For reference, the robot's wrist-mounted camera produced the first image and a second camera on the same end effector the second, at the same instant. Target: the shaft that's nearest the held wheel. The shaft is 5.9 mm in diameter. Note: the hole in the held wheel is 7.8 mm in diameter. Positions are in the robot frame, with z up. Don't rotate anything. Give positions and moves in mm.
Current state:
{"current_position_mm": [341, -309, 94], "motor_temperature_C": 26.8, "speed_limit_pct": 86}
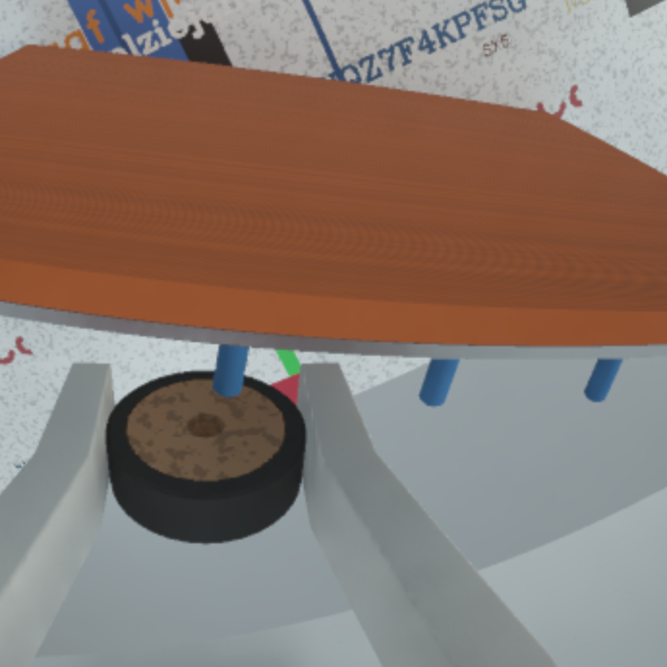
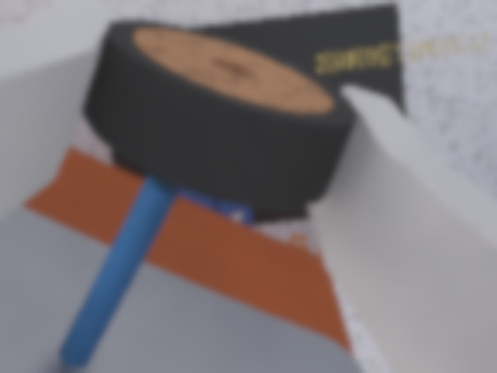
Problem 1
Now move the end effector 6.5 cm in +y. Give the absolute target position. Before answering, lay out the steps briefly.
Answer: Now at [341, -309, 94]
Move by [0, 65, 0]
x: 341 + 0 = 341
y: -309 + 65 = -244
z: 94 + 0 = 94
So: [341, -244, 94]
